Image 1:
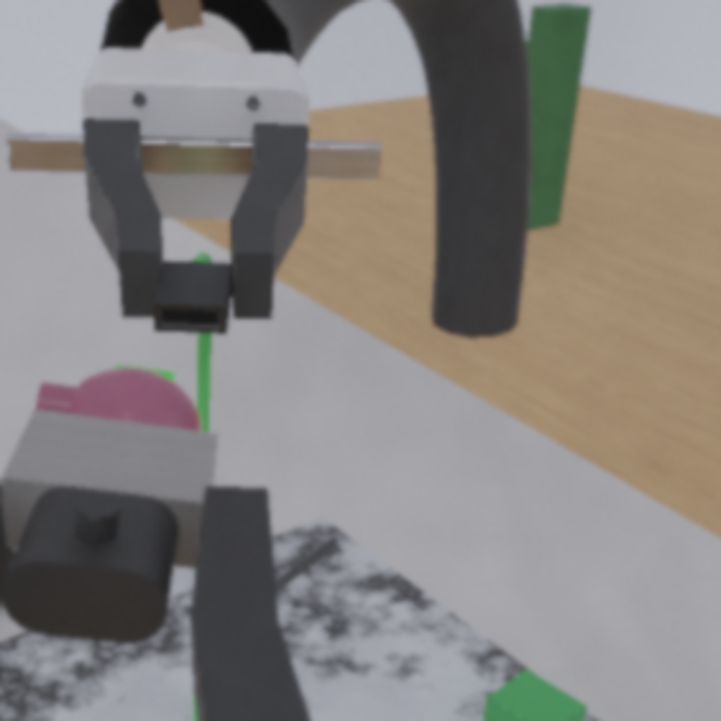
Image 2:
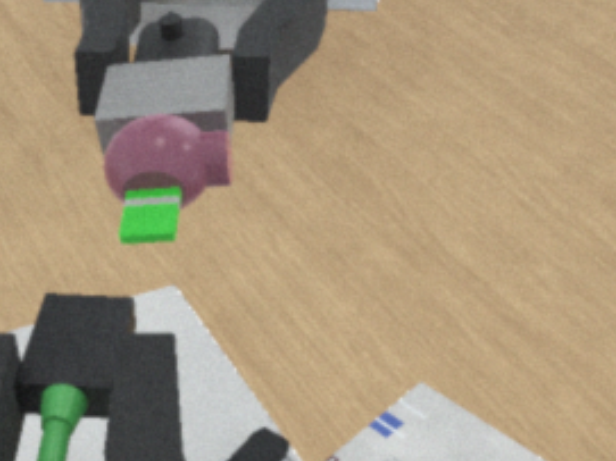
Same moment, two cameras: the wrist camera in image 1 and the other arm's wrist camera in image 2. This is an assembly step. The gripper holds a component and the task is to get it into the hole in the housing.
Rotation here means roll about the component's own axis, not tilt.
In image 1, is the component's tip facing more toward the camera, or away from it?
Away
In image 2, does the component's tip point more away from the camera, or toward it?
Toward
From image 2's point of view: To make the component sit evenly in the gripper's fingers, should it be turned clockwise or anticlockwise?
Clockwise
